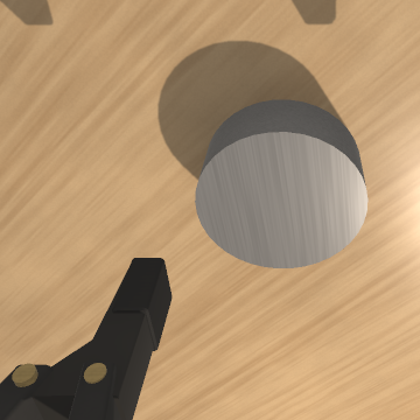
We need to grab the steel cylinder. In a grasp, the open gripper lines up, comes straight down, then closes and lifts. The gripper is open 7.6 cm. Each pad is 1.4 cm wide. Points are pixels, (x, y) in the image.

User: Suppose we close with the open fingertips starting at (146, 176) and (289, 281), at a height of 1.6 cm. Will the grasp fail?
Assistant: Yes.
